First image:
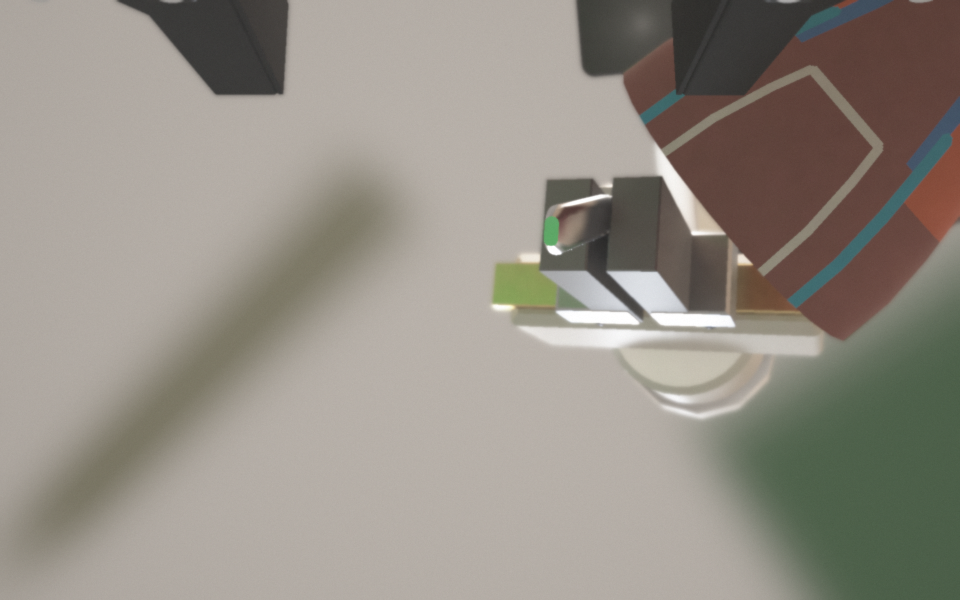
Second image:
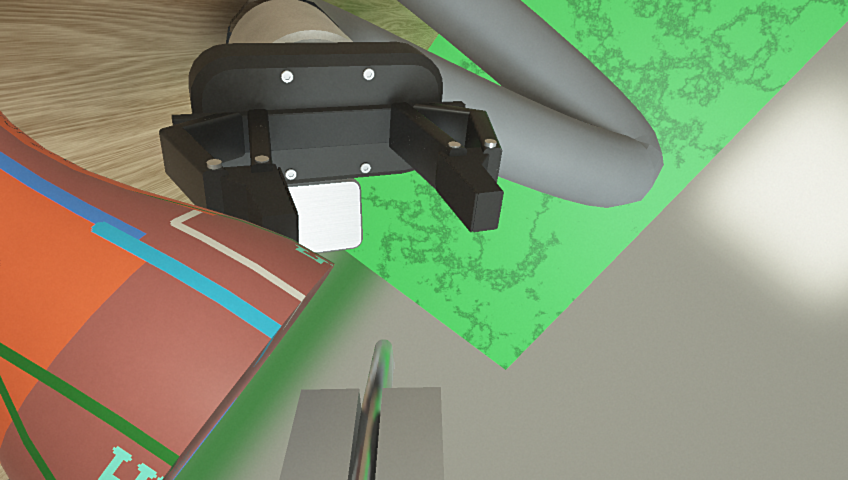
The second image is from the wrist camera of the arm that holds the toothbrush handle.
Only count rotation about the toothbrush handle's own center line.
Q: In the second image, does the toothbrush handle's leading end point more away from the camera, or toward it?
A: away
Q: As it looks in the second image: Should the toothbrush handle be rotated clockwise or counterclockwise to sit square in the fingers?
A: clockwise
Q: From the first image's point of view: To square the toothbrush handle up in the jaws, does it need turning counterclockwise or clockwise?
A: counterclockwise
